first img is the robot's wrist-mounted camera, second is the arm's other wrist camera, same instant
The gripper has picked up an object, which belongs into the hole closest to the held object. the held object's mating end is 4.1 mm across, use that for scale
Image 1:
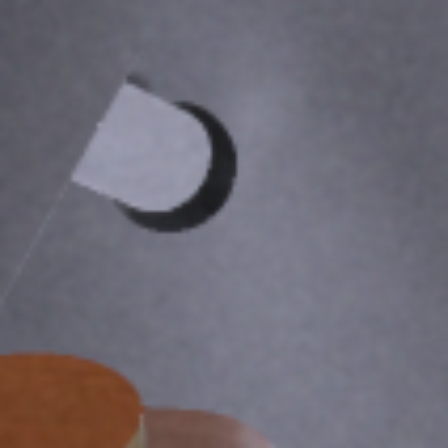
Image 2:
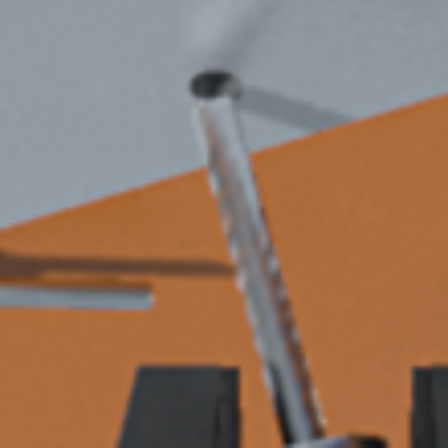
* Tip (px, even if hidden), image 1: (168, 163)
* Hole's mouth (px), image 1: (170, 166)
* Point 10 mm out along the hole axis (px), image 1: (91, 163)
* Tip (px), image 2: (212, 104)
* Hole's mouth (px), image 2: (216, 87)
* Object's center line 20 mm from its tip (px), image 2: (266, 302)
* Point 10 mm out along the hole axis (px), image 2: (214, 178)
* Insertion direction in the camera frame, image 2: [0.00, -0.91, 0.41]
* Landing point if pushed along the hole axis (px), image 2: (212, 88)
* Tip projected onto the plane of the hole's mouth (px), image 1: (181, 163)
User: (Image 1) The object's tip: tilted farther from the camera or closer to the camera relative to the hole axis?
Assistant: Closer
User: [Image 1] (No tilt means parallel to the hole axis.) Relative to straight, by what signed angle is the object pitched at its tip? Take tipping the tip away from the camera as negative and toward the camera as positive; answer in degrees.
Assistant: +15°
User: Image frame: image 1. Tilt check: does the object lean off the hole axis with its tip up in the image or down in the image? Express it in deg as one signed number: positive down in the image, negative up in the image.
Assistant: 13
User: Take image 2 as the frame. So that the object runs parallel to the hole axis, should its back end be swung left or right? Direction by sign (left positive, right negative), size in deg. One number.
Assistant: 16
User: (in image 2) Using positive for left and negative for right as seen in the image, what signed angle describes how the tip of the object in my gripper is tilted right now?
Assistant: 16°
